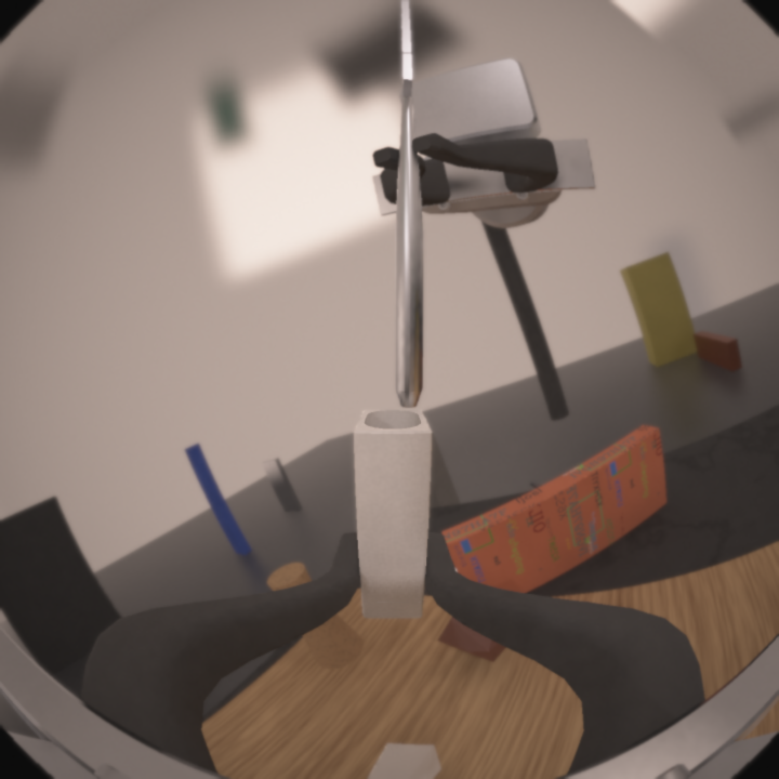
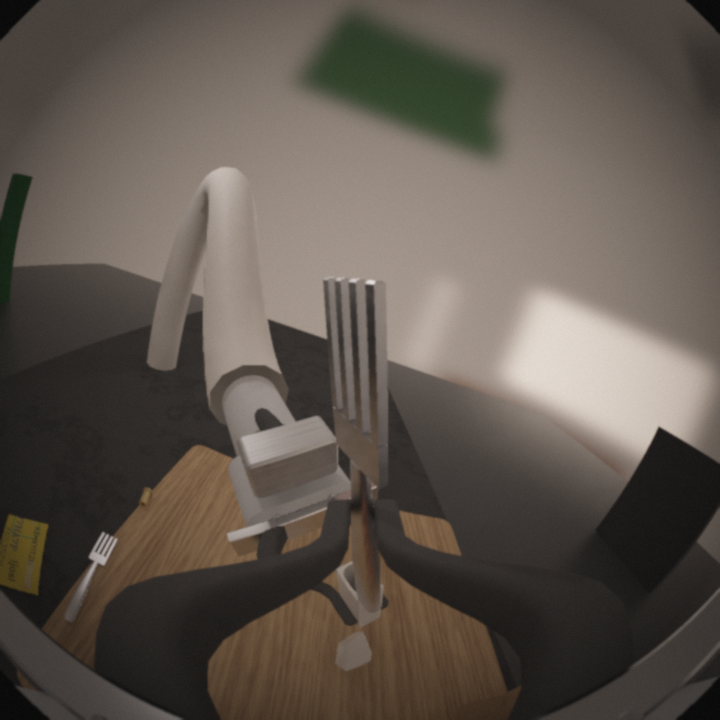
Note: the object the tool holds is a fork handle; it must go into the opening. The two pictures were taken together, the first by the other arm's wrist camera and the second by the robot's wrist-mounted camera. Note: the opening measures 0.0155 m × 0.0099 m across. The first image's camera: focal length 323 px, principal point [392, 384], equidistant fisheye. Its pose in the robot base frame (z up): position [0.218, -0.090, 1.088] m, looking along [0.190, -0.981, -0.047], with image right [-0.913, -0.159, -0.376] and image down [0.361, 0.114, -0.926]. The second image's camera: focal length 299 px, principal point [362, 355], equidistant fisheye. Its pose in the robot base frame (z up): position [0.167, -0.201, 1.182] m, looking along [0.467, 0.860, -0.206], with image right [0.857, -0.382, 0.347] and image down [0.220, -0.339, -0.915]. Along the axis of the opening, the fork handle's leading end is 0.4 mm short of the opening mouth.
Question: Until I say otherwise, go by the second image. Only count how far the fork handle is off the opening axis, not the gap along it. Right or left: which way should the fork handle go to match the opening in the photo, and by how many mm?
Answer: Left, 3.7 mm

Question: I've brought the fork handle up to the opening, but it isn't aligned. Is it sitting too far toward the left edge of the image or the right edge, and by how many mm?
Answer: The right edge, 3.7 mm

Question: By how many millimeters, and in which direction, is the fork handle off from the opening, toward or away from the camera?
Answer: 12.8 mm toward the camera

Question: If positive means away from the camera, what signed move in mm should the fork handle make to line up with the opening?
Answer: +12.8 mm

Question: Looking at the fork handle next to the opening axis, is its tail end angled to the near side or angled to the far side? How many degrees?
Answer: Far side, 3 degrees

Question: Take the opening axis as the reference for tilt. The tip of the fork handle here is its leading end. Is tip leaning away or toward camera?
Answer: toward

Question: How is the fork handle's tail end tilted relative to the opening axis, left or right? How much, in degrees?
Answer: Left, 2 degrees

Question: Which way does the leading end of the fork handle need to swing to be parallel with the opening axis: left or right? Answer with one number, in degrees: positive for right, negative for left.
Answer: -2

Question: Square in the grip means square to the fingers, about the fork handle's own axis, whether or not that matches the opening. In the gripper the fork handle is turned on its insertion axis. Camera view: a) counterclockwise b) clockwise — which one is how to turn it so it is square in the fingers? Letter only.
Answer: b
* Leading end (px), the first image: [408, 403]
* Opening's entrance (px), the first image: [392, 418]
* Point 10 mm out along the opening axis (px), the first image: [392, 363]
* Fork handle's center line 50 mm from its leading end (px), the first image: [408, 183]
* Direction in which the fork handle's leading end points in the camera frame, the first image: [0.00, 0.98, 0.18]
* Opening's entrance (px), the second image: [359, 578]
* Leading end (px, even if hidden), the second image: [369, 605]
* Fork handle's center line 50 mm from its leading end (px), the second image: [363, 532]
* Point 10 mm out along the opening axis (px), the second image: [358, 567]
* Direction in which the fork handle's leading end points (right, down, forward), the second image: [0.04, 0.95, 0.32]
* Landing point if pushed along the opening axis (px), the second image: [369, 605]
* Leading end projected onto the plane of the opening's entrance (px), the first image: [408, 405]
